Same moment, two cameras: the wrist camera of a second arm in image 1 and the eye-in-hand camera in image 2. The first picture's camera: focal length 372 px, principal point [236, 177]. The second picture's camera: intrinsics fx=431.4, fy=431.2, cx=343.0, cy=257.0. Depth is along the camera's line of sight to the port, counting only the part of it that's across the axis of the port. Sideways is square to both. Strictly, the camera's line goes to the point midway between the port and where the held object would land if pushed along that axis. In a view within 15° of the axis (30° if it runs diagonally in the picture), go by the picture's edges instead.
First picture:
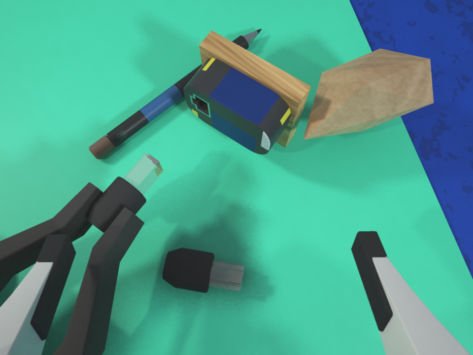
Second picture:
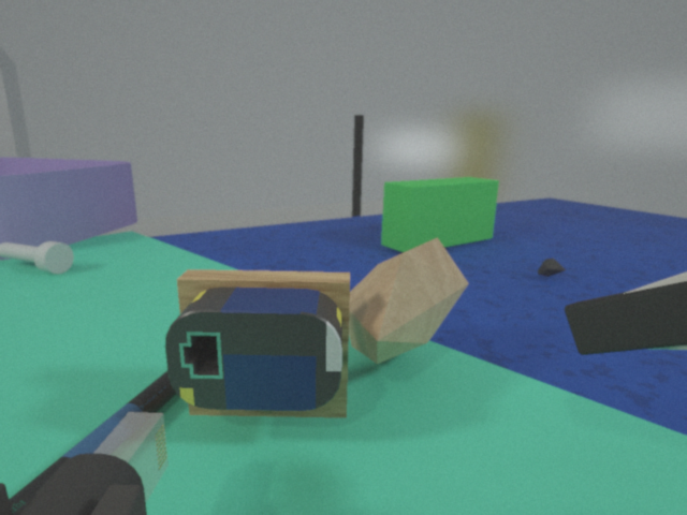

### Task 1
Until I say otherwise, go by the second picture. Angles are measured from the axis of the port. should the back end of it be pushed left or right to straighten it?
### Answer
right
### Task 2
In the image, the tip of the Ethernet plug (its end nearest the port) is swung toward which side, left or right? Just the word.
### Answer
right
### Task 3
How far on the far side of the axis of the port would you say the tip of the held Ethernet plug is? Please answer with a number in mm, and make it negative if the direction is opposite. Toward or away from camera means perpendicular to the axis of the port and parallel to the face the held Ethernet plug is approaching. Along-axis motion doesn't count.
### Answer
-1
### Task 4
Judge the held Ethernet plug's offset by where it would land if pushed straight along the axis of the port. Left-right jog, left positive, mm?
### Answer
-1 mm
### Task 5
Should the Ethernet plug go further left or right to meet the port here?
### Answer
right
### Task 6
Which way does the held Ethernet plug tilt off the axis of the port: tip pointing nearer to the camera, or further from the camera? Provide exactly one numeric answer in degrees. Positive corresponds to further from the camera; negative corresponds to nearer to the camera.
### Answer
+1
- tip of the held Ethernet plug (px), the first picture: [155, 162]
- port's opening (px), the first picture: [202, 106]
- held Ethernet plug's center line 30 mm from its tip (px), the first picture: [108, 216]
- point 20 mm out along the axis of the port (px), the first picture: [176, 138]
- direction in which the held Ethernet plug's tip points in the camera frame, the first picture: [0.59, -0.76, 0.29]
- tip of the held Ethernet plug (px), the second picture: [149, 438]
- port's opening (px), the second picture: [205, 355]
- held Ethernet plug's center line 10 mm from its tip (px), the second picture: [122, 476]
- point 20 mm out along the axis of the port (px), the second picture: [177, 399]
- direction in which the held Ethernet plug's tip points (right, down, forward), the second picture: [0.03, -0.25, 0.97]
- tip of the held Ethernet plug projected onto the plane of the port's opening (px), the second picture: [204, 351]
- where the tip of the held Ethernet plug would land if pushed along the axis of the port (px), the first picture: [202, 104]
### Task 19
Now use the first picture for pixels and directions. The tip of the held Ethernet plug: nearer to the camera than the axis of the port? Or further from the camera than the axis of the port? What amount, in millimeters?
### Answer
nearer, 1 mm
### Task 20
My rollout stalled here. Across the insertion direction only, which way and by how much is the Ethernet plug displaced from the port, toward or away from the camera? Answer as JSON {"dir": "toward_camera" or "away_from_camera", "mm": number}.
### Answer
{"dir": "toward_camera", "mm": 1}
